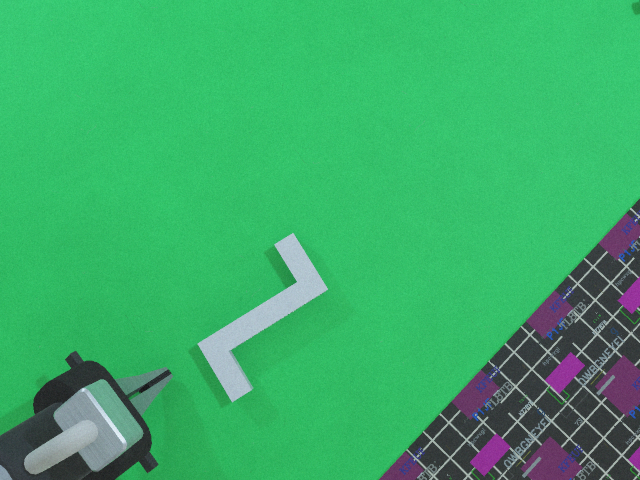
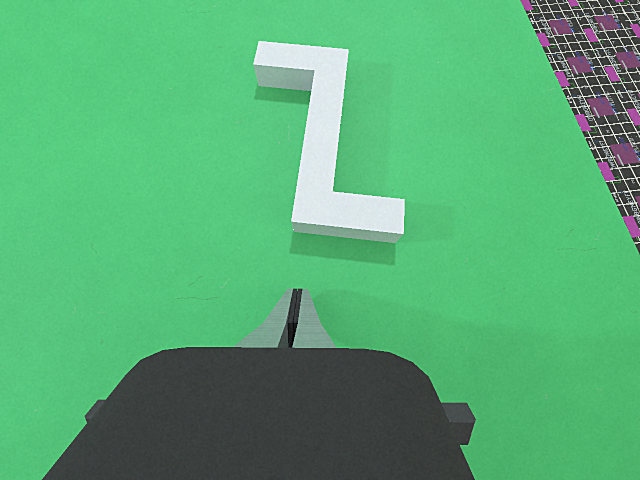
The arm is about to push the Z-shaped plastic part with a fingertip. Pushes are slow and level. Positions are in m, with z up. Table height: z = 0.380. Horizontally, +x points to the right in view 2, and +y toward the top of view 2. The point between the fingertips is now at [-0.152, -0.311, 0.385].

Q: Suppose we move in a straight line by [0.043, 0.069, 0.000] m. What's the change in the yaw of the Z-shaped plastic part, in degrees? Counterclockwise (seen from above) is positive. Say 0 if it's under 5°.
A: 21
